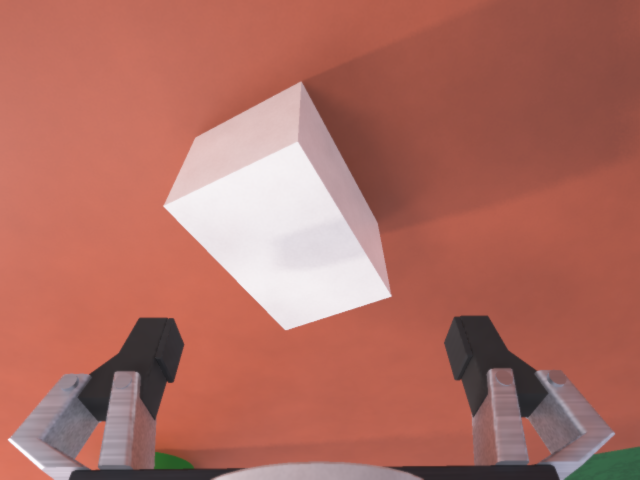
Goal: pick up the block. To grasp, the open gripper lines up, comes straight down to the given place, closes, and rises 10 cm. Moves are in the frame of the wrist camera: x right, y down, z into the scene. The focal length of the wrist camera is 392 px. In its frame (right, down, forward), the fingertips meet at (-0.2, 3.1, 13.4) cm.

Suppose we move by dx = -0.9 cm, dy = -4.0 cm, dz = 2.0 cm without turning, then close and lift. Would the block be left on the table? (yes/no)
no

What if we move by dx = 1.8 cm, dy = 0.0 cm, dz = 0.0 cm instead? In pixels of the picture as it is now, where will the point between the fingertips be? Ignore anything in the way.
(368, 330)
